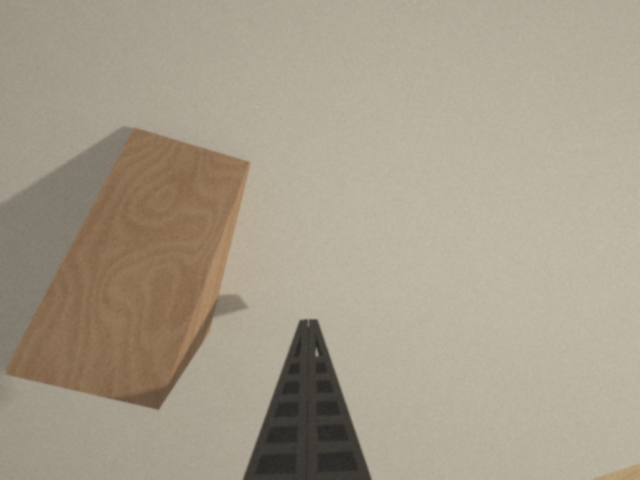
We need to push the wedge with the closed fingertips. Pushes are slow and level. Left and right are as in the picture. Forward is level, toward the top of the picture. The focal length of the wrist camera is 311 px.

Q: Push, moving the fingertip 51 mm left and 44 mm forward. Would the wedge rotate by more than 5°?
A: Yes

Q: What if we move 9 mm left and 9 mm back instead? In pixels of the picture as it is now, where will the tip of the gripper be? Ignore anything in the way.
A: [285, 347]
